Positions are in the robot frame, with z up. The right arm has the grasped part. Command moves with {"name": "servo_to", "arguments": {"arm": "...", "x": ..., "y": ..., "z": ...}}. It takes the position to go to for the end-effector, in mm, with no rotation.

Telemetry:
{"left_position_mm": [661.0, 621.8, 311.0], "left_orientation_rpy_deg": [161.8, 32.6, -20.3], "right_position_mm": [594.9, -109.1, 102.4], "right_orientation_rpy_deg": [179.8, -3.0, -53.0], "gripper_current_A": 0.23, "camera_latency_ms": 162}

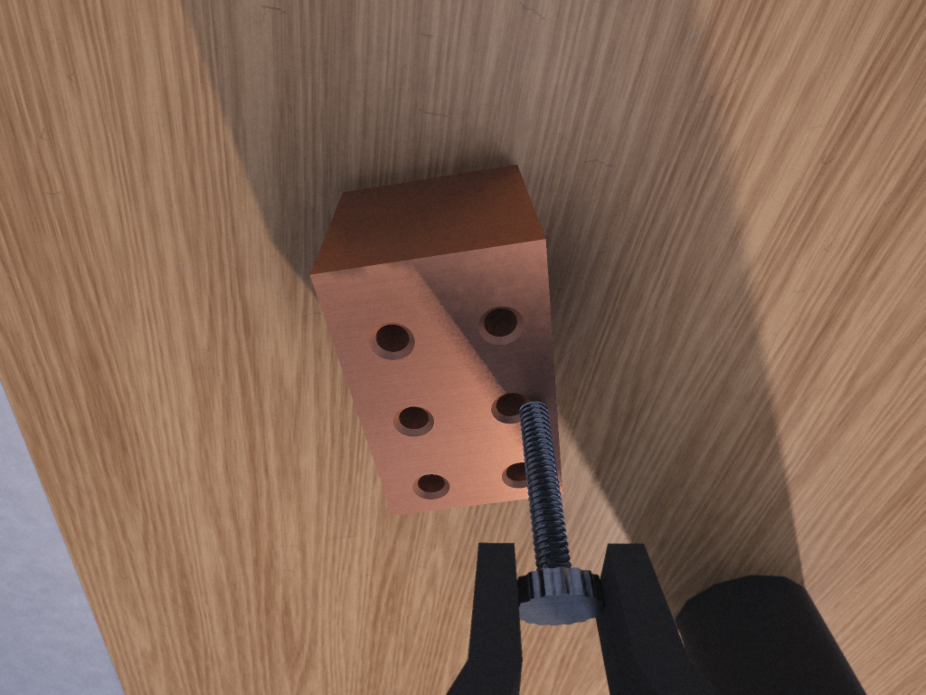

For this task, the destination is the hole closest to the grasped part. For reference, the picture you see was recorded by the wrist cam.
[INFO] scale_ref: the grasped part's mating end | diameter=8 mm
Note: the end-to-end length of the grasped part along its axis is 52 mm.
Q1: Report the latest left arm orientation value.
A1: [161.8, 32.6, -20.3]
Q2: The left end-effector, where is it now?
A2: [661.0, 621.8, 311.0]
